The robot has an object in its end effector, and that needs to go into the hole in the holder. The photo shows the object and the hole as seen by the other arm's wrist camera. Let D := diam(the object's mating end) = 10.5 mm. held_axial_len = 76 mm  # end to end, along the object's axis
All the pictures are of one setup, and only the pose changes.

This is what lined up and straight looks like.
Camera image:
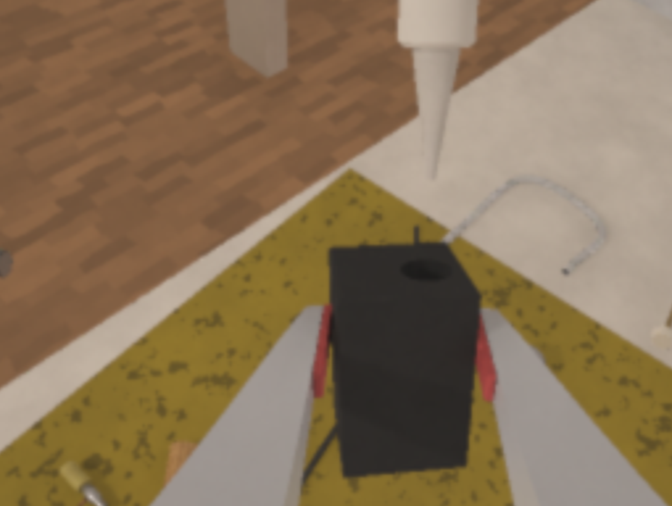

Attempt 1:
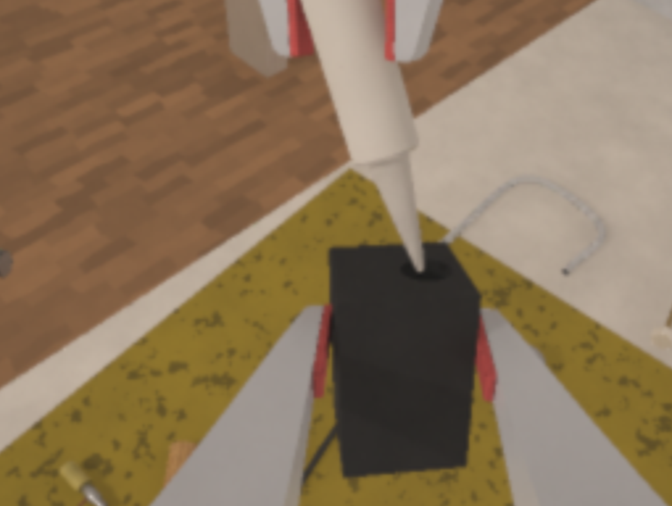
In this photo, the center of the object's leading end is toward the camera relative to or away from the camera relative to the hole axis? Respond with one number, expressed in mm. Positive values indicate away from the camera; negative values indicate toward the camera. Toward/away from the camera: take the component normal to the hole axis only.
-1

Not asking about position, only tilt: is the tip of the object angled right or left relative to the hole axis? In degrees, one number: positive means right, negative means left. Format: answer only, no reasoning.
17.8

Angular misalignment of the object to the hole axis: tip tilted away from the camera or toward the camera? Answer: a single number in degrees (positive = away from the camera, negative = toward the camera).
-4.2

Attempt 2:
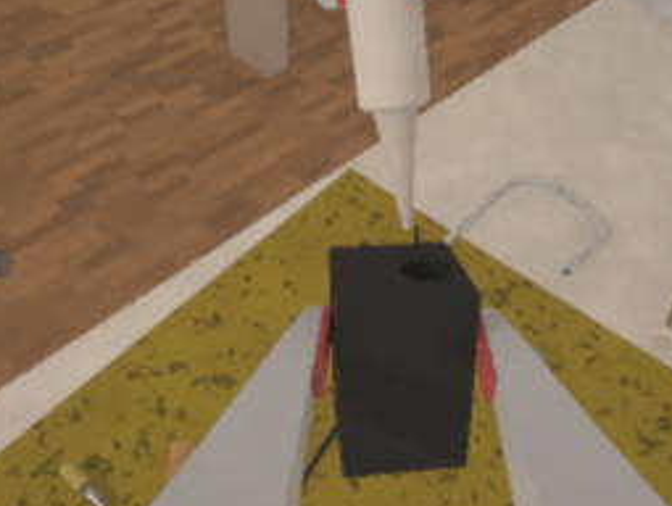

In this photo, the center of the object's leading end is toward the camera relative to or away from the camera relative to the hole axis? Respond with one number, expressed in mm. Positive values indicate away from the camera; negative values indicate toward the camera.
2

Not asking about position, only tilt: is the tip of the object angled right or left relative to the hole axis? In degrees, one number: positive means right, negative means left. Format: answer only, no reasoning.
7.2

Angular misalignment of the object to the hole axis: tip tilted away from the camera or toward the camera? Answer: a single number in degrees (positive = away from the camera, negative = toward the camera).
-2.8

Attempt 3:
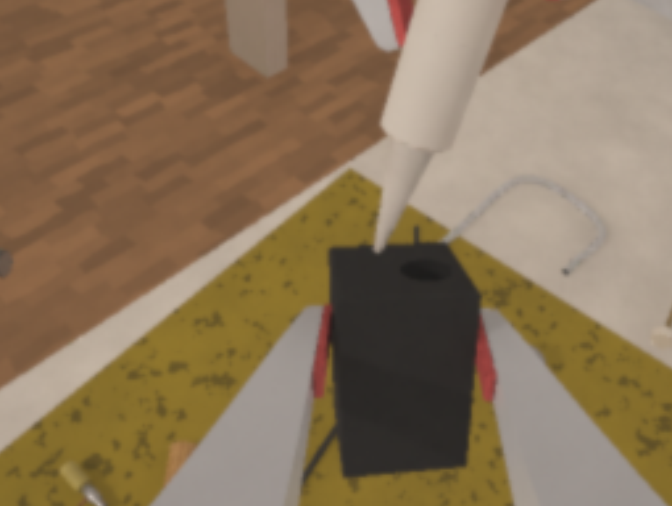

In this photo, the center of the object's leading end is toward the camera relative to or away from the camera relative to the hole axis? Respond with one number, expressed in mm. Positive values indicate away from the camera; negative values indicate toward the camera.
-4

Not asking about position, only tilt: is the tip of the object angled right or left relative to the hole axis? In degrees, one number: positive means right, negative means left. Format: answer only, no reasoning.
-16.5

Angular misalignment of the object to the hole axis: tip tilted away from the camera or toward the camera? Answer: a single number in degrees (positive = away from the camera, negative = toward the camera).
7.2

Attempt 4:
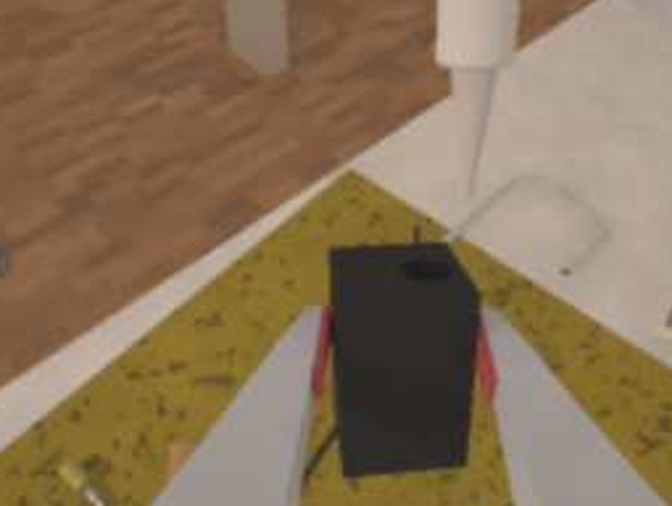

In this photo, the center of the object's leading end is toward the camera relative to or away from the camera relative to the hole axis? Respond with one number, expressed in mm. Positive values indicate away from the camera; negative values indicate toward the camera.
0

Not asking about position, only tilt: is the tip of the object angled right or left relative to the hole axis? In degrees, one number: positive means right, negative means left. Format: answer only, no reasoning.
0.9

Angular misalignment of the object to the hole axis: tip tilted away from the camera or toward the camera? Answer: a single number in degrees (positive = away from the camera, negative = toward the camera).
2.7

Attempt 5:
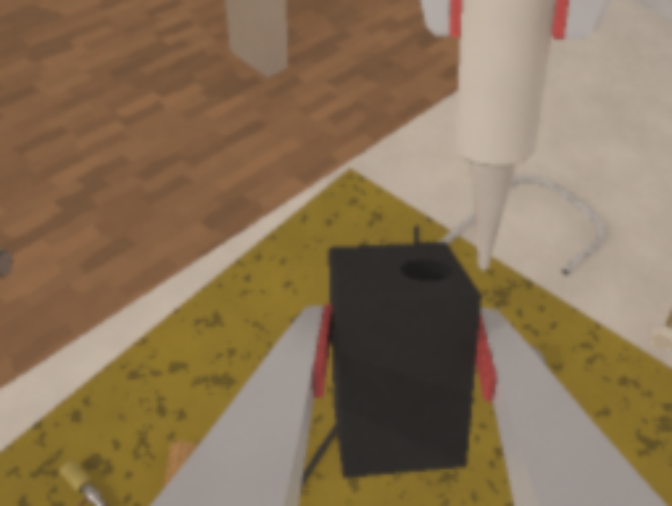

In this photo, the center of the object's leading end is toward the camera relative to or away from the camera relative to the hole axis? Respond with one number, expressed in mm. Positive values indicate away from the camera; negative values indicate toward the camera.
-7

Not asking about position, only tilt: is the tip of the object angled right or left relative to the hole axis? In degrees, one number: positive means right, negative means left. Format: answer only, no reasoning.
0.2

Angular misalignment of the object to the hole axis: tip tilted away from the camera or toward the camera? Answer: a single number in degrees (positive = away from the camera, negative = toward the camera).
11.8

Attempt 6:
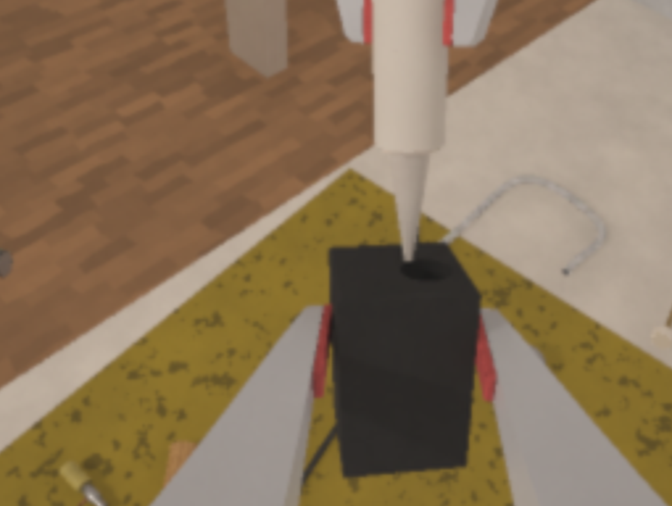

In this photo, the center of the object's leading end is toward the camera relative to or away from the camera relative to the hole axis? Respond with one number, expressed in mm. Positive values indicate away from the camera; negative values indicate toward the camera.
4

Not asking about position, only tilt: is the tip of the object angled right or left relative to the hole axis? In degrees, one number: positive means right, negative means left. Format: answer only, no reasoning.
1.0

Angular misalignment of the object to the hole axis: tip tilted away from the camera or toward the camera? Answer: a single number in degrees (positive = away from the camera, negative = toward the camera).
2.4

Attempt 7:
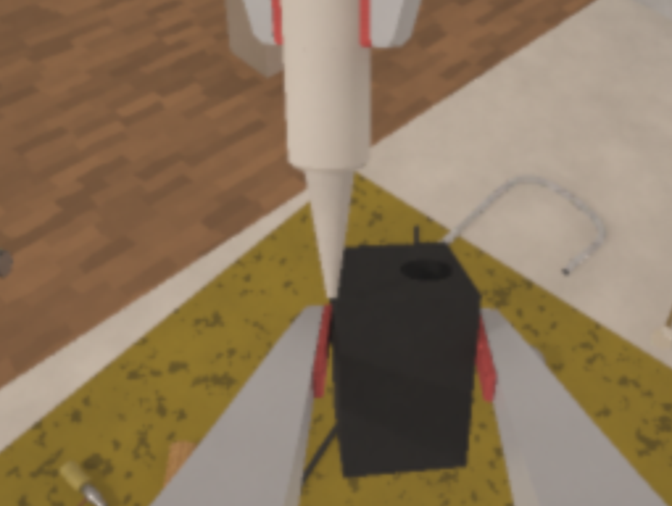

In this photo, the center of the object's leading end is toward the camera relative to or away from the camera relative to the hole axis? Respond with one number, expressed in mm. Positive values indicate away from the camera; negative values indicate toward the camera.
-20

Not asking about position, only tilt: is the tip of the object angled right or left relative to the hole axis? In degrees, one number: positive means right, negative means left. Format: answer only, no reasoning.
-0.5

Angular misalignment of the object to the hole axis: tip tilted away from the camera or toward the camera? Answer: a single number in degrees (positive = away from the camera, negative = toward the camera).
-2.1
